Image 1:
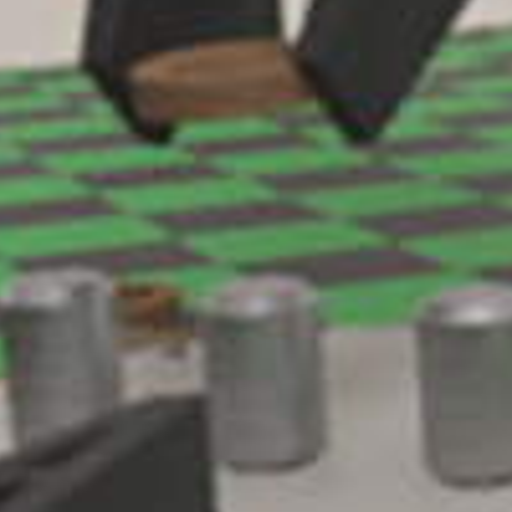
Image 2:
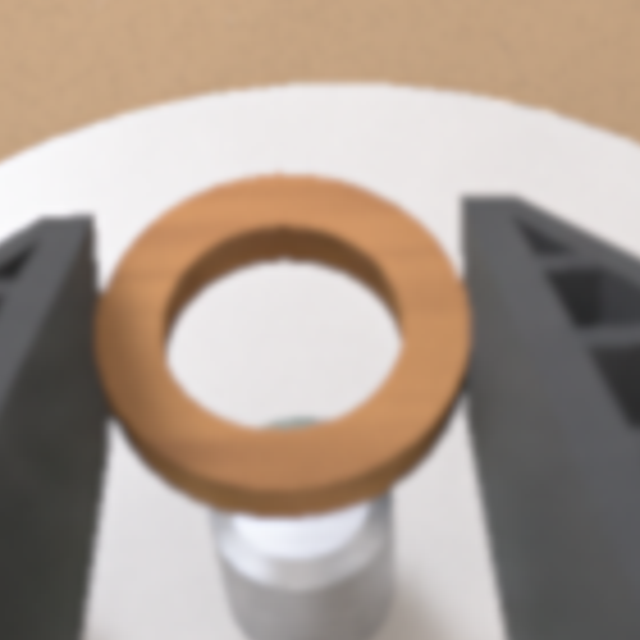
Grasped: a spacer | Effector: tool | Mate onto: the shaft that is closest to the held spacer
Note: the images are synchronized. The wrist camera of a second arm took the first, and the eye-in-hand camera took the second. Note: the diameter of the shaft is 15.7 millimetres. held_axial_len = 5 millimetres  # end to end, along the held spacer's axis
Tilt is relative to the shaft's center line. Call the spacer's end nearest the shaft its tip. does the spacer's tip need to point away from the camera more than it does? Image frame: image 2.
yes

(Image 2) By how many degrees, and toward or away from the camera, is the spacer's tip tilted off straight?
5 degrees, toward the camera.

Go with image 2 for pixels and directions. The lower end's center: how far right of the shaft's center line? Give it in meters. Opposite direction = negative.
0.0001
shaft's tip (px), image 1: [257, 286]
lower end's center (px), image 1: [241, 99]
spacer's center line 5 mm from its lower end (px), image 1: [235, 61]
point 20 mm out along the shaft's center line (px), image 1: [245, 135]
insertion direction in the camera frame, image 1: [0.04, 0.98, 0.20]
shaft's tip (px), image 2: [299, 492]
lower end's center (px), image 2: [284, 361]
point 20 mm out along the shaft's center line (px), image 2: [286, 389]
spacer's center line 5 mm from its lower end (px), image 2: [282, 324]
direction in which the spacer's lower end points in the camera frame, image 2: [0.04, 0.61, 0.79]
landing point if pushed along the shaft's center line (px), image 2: [300, 491]
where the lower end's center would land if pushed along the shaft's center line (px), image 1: [256, 286]

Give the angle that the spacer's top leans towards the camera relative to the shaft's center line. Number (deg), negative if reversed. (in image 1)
4

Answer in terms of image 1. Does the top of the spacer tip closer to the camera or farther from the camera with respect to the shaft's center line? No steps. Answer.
closer

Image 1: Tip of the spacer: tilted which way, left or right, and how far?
4° to the right
